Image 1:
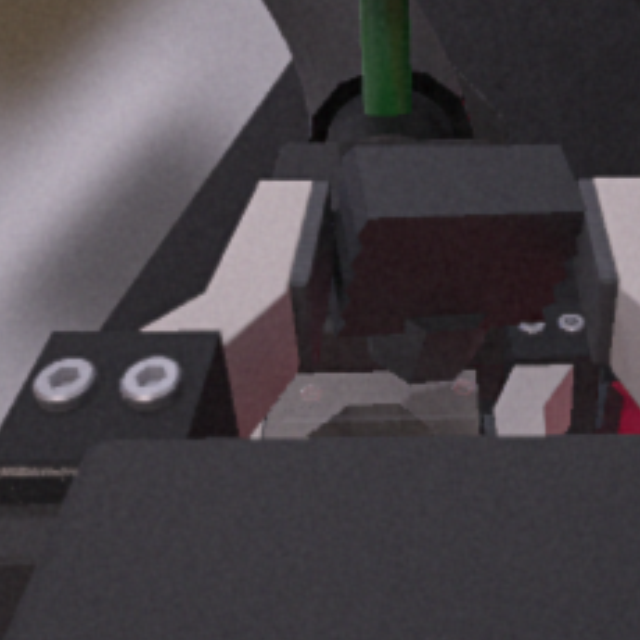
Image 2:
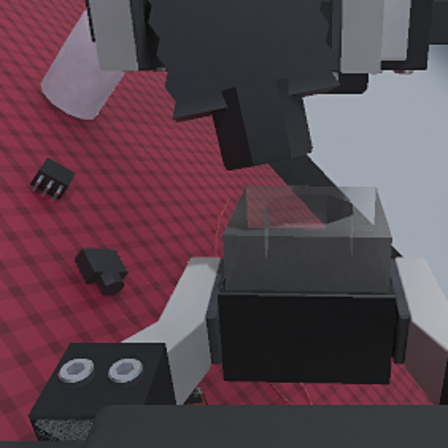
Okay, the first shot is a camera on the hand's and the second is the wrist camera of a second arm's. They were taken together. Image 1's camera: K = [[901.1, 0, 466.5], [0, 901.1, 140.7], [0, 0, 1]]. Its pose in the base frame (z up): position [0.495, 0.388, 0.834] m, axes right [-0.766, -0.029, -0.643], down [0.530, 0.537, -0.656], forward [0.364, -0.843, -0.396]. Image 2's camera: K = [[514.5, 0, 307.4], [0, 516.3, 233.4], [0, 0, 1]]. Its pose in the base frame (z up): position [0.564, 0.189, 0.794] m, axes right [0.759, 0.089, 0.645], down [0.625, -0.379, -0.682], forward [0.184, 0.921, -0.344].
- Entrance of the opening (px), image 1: (370, 455)
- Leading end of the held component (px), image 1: (420, 336)
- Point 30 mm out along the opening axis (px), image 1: (357, 307)
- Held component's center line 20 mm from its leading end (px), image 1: (447, 254)
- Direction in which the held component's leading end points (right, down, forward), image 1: [-0.22, 0.71, 0.67]
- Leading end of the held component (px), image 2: (268, 161)
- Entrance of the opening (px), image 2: (309, 208)
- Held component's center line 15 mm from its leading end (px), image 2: (251, 83)
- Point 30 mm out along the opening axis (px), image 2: (309, 68)
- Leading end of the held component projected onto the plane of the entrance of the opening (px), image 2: (269, 225)
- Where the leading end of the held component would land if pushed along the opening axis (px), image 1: (422, 396)
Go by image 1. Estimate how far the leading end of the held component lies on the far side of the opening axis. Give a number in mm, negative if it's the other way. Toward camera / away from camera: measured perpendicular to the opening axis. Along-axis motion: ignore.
10.6
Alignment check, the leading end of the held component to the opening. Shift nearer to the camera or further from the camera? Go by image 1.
Nearer
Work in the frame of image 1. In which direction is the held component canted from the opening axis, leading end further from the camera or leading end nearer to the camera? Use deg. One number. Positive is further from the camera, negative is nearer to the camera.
11.8
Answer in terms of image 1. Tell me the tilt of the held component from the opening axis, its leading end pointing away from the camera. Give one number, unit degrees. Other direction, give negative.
11.8
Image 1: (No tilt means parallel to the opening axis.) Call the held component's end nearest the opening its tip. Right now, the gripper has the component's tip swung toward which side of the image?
Left
